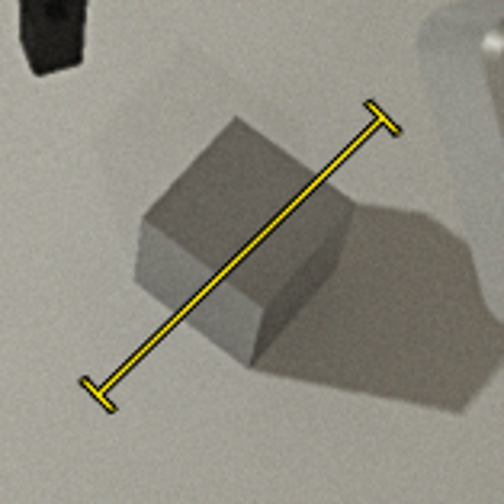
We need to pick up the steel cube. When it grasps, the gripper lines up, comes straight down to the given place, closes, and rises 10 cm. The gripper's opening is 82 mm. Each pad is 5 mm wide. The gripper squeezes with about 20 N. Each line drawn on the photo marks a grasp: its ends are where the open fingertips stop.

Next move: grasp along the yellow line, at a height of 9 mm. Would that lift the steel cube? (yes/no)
yes
